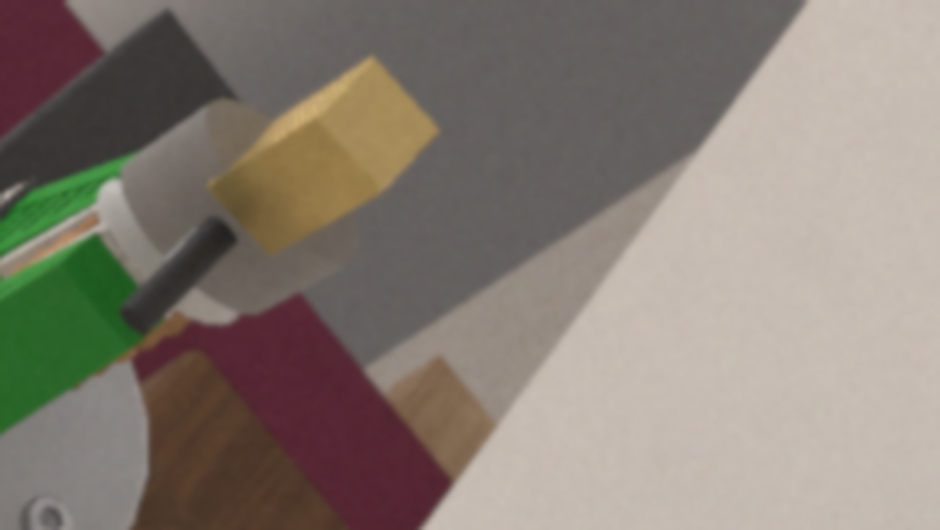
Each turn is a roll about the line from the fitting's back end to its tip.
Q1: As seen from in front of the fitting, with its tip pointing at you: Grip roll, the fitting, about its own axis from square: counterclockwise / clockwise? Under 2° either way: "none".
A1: Counterclockwise
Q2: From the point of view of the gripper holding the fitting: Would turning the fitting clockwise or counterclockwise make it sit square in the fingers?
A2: Counterclockwise
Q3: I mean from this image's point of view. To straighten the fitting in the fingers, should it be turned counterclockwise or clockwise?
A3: Clockwise
